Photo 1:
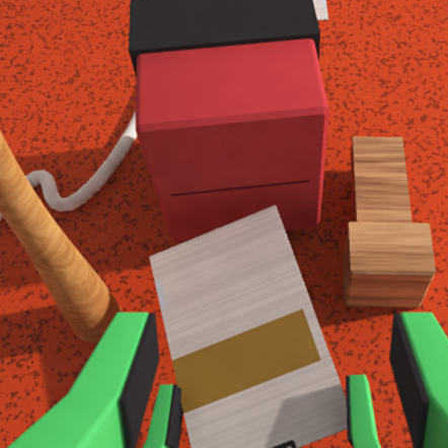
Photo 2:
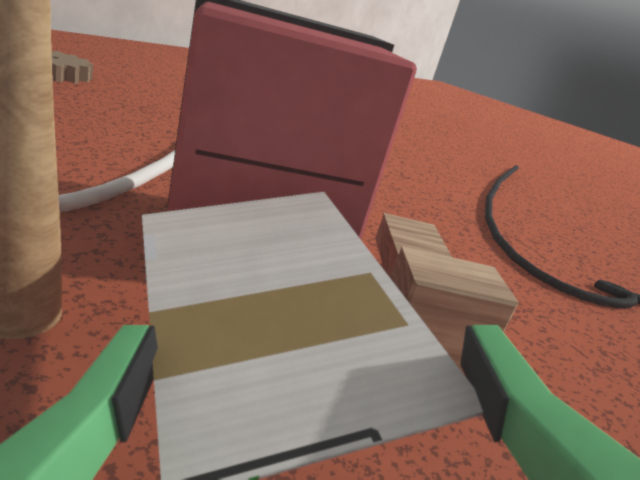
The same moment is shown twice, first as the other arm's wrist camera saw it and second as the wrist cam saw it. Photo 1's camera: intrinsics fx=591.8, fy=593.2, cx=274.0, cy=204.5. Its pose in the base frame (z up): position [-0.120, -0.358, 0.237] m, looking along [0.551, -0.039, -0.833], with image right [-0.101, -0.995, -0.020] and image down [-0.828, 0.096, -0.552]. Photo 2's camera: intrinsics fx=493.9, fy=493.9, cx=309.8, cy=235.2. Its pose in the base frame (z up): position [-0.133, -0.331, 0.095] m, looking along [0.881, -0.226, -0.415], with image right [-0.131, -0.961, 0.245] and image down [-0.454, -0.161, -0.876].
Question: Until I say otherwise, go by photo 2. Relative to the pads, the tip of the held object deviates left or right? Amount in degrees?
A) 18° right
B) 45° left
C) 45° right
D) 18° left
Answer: D
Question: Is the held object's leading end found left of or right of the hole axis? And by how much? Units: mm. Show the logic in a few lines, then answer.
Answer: Tip at (237, 203), hole at (283, 168)
Gap along the axis ≈ 12.7 mm
Pushed straight in, it lands at (237, 187)
Its miss has a component of 48.2 px left
Scale that way ≈ 3.16 px/mm
Offset = 48.2 / 3.16 = 15.3 mm
Final answer: Left, 15.3 mm
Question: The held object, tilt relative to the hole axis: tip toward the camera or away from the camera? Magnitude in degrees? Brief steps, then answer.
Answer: Tip at (237, 203)
50 mm back along its center line: (281, 309)
If it were straight, that would be at (240, 300)
The difference has a component of 18.0 px away from the camera
At about 3.91 px/mm, that's 18.0 / 3.91 = 4.6 mm
Its rear end leans asin(4.6 / 50) = 5° that way, so its tip points toward the camera
Final answer: Toward, 5°
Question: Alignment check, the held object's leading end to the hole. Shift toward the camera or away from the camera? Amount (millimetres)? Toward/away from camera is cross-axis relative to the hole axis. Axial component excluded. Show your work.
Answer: Photo 2: tip at (237, 203), hole at (283, 168)
Photo 1: tip at (212, 231), hole at (240, 188)
Let g be the gap along the axis, d the offset away from photo 2's camera, and s the offset to the right in photo 2
s ≈ -15.3 mm
In photo 2 it looks 6.5 mm out along the axis: 0.34 g + 0.93 d + 0.13 s = 6.5
In photo 1 it looks 15.8 mm out along the axis: 0.81 g + 0.54 d - 0.2 s = 15.8
Solving: g = 12.8 mm, d = 4.5 mm
Final answer: Toward, 4.5 mm
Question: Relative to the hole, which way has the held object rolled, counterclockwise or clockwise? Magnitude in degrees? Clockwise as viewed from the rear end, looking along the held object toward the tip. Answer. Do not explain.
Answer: Counterclockwise, 14°
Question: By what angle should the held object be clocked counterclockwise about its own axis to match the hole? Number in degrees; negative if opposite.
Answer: -14
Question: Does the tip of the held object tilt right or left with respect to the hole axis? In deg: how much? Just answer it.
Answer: Left, 9°
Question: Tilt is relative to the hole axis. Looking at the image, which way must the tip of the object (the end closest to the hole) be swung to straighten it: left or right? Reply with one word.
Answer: right
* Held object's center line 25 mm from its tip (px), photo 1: (228, 287)
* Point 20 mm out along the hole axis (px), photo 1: (245, 231)
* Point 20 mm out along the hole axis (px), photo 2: (289, 192)
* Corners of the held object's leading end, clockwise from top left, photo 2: (147, 213), (319, 192), (319, 194), (147, 216)
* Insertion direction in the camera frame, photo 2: [-0.14, -0.46, 0.88]
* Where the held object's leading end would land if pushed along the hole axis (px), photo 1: (210, 204)
